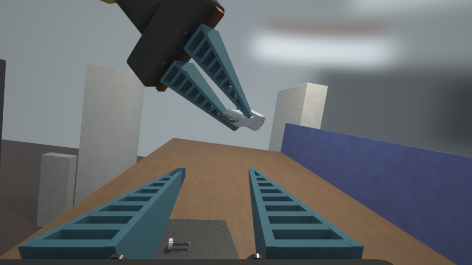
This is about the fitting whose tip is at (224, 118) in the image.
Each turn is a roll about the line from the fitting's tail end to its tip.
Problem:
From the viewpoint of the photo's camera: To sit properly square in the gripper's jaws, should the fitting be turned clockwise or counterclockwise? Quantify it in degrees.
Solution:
25 deg clockwise

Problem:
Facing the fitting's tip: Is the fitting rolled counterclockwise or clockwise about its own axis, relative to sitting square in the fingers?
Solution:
Counterclockwise

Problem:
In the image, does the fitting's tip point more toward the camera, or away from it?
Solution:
Toward
